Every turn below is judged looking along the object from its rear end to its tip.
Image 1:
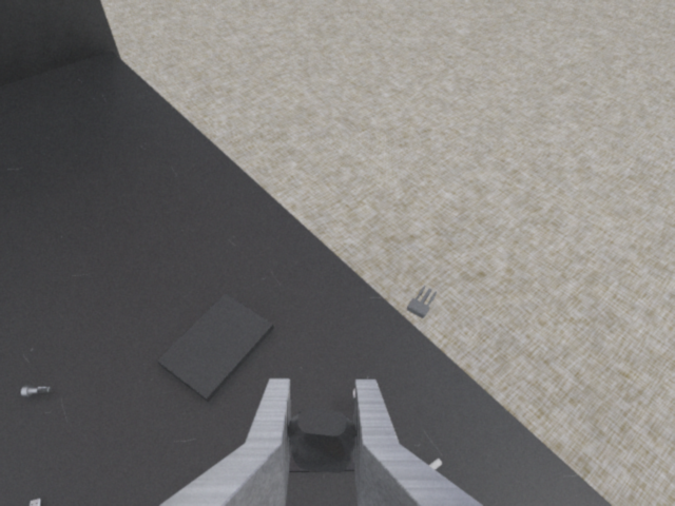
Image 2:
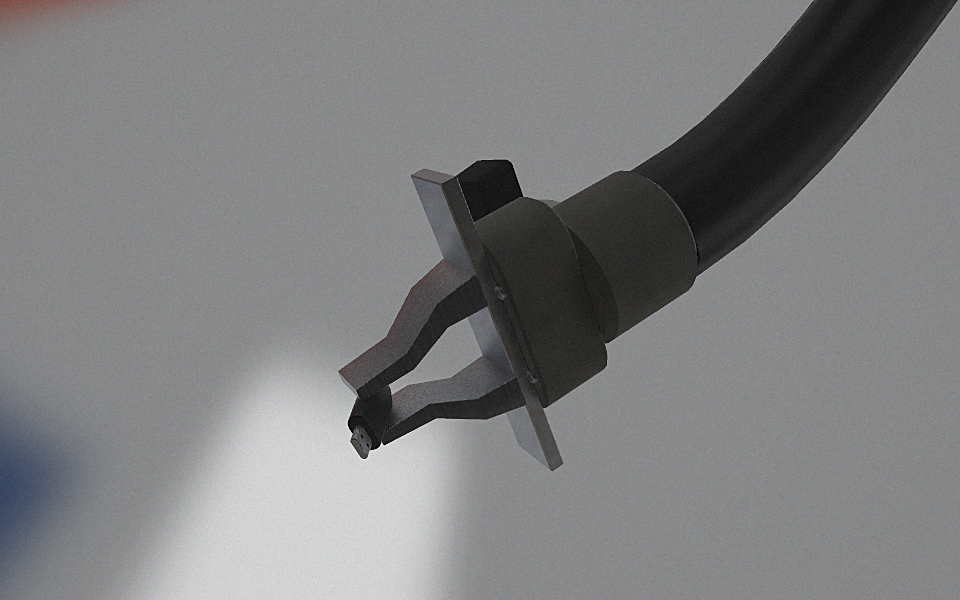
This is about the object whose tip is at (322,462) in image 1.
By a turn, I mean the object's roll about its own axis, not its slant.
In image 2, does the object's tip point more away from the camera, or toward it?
Toward
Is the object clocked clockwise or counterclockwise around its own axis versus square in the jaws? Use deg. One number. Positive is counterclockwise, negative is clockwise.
-6
